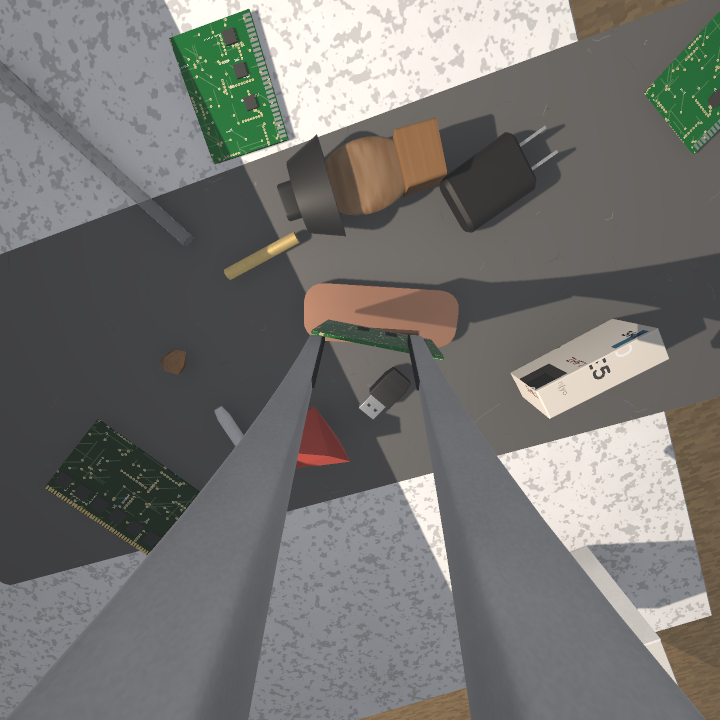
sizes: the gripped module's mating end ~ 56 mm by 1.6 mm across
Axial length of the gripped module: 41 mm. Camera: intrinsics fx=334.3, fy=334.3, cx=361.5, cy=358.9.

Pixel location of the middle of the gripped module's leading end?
[379, 330]
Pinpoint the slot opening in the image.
[369, 330]
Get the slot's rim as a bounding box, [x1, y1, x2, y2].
[320, 324, 419, 335]
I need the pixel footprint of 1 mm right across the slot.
1.7
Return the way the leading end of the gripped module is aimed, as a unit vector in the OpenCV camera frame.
[0.07, -0.23, 0.97]
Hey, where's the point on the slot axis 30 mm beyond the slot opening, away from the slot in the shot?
[370, 341]
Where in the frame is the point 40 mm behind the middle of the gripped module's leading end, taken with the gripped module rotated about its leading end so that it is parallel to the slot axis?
[383, 348]
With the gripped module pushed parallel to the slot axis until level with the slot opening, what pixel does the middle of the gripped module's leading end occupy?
[378, 326]
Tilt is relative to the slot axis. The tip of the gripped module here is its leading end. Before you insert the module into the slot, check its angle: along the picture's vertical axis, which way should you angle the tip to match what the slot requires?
Up
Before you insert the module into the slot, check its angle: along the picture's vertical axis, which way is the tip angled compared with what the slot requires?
Down
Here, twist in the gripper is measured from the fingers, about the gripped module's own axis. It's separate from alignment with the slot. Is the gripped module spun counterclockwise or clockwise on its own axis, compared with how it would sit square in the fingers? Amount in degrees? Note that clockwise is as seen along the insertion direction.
clockwise, 10°
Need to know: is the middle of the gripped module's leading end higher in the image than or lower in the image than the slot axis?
higher
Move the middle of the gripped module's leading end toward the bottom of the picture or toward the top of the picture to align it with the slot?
down
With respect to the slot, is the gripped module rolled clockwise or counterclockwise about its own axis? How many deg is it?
clockwise, 7°
